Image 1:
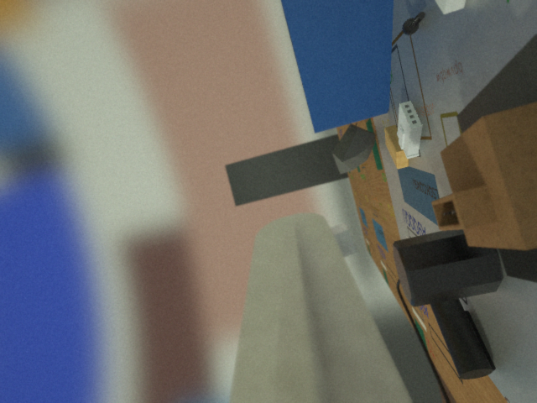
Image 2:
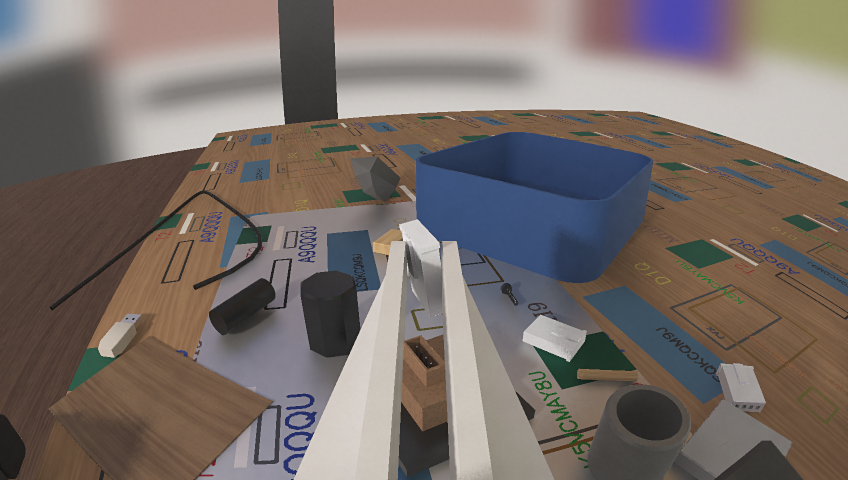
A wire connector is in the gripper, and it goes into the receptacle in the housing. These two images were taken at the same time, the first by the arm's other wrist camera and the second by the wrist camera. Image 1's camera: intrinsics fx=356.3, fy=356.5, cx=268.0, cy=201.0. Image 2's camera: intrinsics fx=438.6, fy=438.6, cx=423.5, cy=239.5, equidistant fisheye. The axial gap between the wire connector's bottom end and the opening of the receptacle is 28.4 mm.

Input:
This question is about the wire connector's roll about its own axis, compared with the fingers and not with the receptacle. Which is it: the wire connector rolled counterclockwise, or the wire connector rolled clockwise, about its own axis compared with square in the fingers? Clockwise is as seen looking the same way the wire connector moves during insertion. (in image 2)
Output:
counterclockwise

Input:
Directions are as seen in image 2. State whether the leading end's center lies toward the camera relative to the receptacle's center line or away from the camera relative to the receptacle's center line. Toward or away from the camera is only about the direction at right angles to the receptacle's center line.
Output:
toward

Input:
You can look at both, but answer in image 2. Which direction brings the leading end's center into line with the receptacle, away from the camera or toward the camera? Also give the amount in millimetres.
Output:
away, 4 mm

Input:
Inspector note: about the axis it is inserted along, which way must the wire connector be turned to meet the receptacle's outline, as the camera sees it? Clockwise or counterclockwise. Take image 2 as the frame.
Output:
counterclockwise

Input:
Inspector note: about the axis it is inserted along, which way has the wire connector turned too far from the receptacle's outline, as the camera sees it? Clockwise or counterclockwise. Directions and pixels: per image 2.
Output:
clockwise

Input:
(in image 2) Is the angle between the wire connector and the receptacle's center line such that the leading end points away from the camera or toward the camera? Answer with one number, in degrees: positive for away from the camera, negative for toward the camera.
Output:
3.0

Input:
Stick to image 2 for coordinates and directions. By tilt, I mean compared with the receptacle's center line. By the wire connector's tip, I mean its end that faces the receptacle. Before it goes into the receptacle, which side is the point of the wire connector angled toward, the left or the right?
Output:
It's angled toward the right.

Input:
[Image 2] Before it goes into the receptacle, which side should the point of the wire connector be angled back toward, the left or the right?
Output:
It should be angled back toward the left.

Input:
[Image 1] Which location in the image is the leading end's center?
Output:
[351, 235]

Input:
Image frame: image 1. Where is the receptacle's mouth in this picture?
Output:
[445, 213]

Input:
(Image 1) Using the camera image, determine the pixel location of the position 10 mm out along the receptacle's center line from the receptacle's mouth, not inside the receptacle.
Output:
[410, 221]

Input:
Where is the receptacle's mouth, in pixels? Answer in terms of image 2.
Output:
[423, 352]

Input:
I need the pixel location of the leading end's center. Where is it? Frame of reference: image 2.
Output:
[429, 301]

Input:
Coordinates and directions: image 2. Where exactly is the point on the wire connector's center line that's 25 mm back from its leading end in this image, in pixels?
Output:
[419, 243]

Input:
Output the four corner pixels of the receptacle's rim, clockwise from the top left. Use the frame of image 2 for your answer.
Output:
[405, 341], [420, 336], [443, 363], [427, 368]

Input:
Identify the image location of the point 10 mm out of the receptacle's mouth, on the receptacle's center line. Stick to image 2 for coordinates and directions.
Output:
[423, 333]

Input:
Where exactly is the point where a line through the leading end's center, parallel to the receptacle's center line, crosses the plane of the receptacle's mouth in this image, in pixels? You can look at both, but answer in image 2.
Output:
[429, 358]

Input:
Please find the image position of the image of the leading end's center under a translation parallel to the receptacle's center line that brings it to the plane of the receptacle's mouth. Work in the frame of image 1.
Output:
[450, 213]

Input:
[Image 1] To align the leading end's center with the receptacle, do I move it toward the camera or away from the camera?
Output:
away

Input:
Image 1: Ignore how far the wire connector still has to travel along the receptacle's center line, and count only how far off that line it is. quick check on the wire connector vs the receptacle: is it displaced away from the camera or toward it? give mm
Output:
toward the camera, 5 mm
